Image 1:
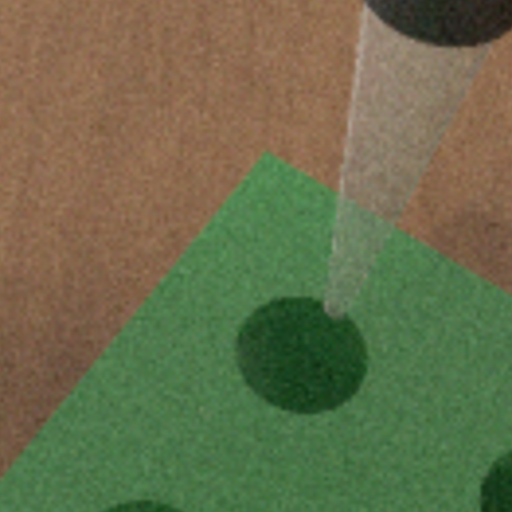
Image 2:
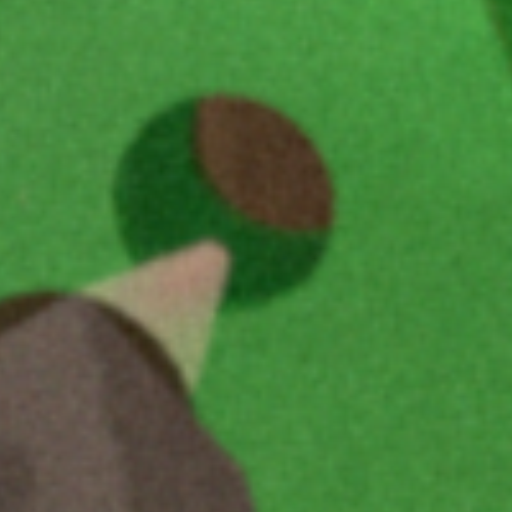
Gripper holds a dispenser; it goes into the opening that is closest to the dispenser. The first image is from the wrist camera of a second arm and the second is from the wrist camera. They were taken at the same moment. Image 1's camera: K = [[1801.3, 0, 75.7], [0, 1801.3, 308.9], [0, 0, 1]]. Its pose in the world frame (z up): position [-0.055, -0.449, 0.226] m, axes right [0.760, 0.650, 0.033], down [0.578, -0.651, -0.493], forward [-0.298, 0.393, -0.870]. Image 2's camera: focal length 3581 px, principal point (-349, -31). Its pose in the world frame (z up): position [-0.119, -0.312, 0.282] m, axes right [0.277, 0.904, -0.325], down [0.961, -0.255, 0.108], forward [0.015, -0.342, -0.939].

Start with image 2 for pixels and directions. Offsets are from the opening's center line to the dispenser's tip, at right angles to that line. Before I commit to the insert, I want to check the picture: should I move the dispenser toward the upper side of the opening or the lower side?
Move it toward the upper side in the picture.
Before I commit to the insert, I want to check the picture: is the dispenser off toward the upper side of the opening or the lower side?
It's off toward the lower side in the picture.
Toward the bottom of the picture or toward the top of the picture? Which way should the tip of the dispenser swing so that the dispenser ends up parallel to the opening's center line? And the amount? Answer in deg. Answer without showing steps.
1° up
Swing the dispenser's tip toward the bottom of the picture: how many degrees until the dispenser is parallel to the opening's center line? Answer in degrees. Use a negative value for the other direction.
-1
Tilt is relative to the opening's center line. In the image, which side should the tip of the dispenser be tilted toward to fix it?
Right
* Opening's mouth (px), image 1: (302, 354)
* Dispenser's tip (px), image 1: (335, 308)
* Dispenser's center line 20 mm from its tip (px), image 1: (372, 194)
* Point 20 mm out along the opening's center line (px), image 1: (331, 257)
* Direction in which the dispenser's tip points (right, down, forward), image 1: [-0.05, 0.52, 0.85]
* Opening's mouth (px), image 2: (223, 203)
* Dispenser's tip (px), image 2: (209, 261)
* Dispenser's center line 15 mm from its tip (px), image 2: (169, 305)
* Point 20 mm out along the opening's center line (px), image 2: (163, 261)
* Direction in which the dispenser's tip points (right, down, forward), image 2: [0.30, -0.09, 0.95]
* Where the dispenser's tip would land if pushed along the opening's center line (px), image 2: (240, 228)
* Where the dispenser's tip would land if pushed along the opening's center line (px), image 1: (319, 360)
